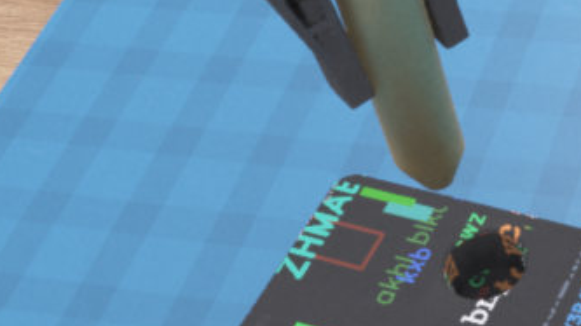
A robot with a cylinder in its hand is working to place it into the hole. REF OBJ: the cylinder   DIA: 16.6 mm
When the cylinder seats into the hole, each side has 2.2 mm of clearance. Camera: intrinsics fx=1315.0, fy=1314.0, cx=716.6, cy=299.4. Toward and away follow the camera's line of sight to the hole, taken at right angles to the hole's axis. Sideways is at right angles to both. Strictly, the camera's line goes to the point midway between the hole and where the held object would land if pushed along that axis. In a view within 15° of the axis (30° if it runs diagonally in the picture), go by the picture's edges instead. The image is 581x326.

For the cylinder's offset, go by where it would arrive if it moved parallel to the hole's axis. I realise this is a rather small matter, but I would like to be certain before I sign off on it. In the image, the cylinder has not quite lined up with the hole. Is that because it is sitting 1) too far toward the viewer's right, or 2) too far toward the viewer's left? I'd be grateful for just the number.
2

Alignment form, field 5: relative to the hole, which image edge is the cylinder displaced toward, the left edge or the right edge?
Left edge

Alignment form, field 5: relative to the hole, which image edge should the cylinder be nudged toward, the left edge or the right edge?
Right edge

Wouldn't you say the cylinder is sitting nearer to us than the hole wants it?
No

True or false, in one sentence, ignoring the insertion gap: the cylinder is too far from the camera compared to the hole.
True, it is too far from the camera.

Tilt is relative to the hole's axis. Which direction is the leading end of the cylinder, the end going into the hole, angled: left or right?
left

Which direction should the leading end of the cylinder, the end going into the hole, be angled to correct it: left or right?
right
